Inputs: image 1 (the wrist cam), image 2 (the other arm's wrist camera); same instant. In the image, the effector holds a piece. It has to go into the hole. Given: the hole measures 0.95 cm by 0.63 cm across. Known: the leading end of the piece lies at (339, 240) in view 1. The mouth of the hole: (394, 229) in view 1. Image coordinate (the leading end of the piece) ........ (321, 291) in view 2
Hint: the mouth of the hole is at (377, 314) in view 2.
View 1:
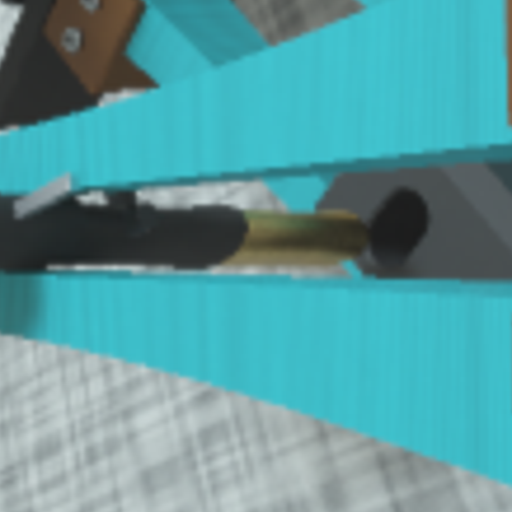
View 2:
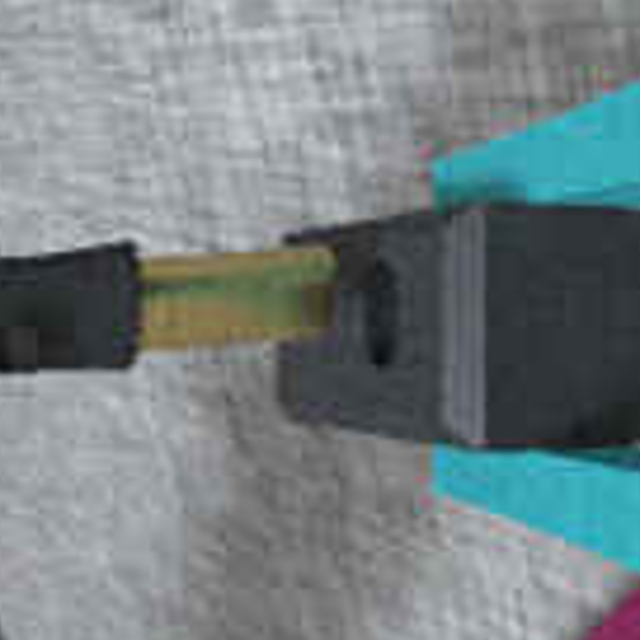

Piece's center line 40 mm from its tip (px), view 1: (18, 234)
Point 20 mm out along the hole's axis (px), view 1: (236, 233)
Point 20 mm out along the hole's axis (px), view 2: (166, 313)
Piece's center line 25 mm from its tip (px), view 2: (39, 314)
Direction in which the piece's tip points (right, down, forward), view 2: [0.93, -0.08, 0.35]
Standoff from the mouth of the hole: 5.7 mm
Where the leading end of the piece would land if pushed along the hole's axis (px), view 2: (379, 292)
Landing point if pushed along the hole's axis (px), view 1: (382, 239)

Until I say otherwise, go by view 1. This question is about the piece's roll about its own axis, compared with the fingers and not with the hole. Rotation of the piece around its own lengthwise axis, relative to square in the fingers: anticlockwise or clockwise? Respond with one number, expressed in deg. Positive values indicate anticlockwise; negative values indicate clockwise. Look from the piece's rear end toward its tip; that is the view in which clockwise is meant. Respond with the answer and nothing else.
15

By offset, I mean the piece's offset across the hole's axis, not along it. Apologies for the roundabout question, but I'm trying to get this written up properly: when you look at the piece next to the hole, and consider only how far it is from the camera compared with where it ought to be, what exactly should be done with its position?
Move it closer to the camera

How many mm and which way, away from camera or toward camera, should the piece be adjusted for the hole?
1.7 mm toward the camera.

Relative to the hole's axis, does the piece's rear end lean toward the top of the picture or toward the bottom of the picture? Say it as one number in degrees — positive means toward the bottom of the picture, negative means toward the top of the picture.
-2

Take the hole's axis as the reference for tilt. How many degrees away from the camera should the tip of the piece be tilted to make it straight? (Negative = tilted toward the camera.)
-4°

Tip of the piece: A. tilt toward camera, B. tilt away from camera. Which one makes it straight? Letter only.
A

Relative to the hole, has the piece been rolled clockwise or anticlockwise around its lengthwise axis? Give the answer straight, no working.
Clockwise

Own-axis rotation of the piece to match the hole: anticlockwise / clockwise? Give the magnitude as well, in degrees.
Anticlockwise, 28°
